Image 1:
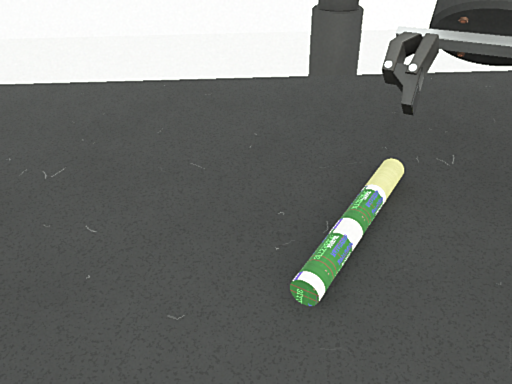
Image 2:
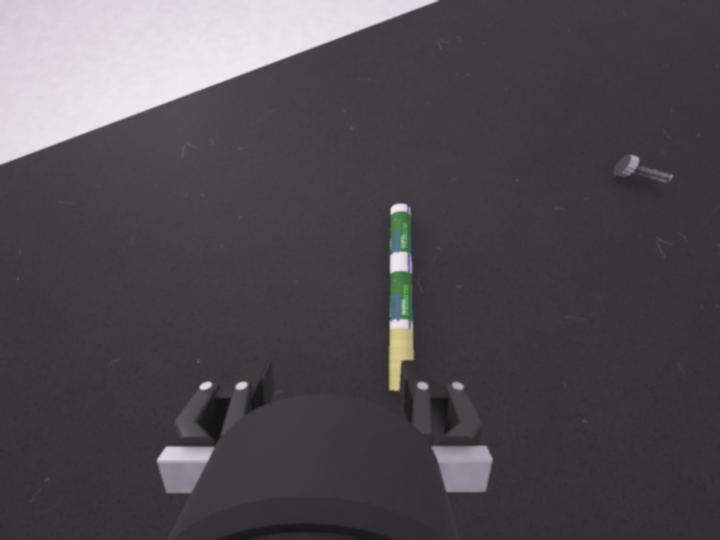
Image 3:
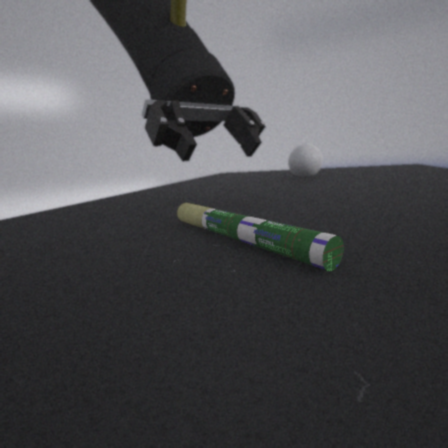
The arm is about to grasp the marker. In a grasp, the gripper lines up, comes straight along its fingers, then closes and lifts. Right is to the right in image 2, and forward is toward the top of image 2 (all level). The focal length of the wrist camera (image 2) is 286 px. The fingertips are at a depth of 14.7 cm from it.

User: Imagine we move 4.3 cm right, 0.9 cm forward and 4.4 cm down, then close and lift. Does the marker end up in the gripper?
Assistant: Yes
